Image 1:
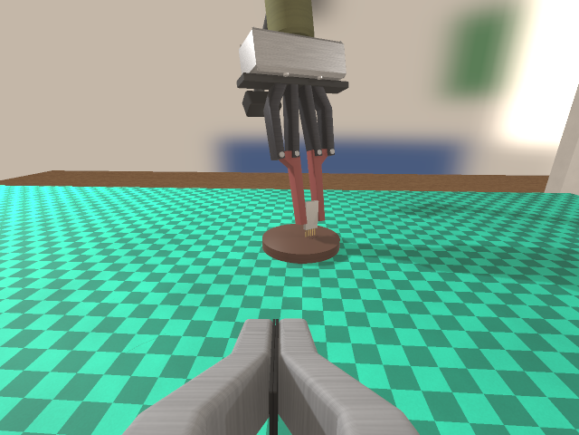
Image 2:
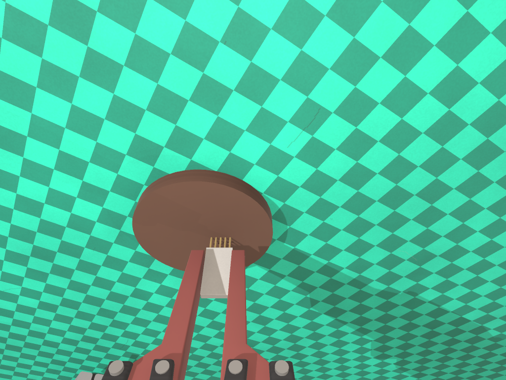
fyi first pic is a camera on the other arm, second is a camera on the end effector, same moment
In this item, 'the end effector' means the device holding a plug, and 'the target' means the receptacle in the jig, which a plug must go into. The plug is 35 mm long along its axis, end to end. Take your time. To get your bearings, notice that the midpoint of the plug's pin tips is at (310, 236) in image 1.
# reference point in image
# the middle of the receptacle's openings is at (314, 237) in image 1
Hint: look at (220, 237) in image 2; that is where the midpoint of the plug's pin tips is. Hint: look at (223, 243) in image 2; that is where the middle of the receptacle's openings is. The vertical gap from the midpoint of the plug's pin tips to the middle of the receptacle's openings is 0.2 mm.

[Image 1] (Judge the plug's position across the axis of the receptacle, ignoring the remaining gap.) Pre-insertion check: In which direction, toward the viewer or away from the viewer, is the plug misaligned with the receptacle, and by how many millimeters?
Away from the viewer, 3.4 mm
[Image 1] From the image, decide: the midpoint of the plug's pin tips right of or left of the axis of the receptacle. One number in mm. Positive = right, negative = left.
-3.8
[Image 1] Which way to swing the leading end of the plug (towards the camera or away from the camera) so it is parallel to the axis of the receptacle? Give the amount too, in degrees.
1° towards
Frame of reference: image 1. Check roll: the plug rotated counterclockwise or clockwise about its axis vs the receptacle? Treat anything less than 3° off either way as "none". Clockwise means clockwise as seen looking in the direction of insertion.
Clockwise
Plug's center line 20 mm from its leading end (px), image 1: (311, 216)
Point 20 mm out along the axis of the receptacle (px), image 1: (314, 217)
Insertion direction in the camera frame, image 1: [0.00, 0.94, 0.33]
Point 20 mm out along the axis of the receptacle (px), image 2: (220, 274)
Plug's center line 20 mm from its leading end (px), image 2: (217, 269)
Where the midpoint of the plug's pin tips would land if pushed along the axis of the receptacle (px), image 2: (220, 237)
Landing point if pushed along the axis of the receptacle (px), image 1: (310, 236)
